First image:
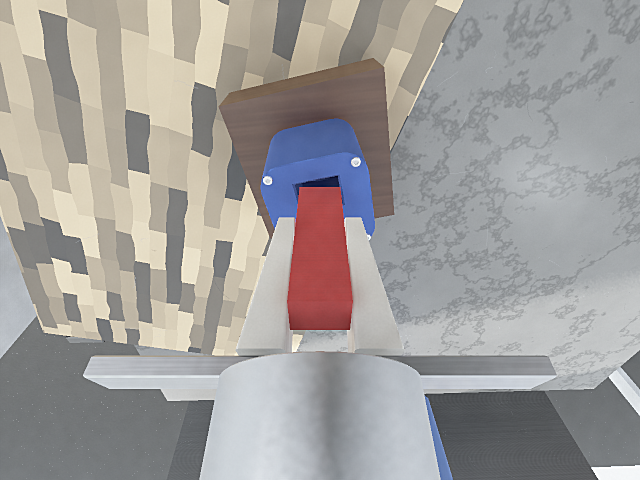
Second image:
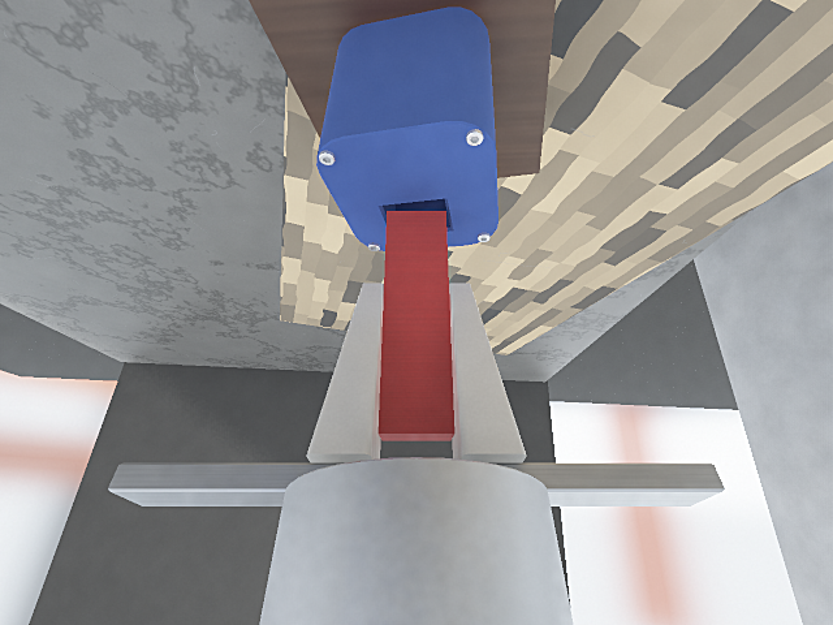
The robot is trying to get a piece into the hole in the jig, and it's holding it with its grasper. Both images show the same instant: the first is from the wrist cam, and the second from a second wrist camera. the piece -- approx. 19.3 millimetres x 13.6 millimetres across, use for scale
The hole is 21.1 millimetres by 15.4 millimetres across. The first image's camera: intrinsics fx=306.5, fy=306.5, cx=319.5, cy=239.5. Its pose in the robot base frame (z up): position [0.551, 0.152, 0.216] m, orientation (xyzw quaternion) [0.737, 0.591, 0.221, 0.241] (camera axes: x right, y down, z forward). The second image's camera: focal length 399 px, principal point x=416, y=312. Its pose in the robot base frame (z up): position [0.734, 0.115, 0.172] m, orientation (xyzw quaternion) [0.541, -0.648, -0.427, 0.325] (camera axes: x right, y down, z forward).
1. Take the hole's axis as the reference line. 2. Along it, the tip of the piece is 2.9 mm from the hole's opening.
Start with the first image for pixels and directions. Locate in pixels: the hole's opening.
x=319, y=194

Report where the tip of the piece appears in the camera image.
x=319, y=199

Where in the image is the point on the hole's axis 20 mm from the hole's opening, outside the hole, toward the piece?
x=321, y=217

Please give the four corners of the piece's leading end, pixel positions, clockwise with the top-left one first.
x=299, y=187, x=340, y=187, x=339, y=211, x=300, y=211

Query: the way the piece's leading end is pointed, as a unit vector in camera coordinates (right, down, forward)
[0.00, -0.61, 0.79]

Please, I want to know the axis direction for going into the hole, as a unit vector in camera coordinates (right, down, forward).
[-0.04, -0.62, 0.79]

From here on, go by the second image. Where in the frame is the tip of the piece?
x=416, y=224

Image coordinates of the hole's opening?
x=417, y=218

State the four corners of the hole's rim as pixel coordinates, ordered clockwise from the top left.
x=381, y=207, x=444, y=200, x=450, y=229, x=393, y=234

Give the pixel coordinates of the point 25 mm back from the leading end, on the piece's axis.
x=416, y=288

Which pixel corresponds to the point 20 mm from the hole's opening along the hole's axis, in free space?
x=414, y=268

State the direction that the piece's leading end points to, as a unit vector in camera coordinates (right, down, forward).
[0.00, -0.91, 0.42]

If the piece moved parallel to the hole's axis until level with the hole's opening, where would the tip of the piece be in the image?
x=416, y=217

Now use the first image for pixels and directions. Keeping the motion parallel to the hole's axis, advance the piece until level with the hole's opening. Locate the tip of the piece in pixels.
x=319, y=196

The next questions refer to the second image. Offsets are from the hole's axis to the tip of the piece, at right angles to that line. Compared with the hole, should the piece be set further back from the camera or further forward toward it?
Further back

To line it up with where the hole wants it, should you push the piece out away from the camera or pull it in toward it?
Push out

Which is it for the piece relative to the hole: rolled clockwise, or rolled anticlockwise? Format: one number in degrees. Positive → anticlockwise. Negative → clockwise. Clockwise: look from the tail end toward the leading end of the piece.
-12

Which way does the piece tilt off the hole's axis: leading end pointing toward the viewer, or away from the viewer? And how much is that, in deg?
0 degrees

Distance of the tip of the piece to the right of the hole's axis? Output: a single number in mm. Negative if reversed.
-0.2

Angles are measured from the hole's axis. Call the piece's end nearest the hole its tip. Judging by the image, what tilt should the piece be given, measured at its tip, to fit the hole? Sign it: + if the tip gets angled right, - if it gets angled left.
2°
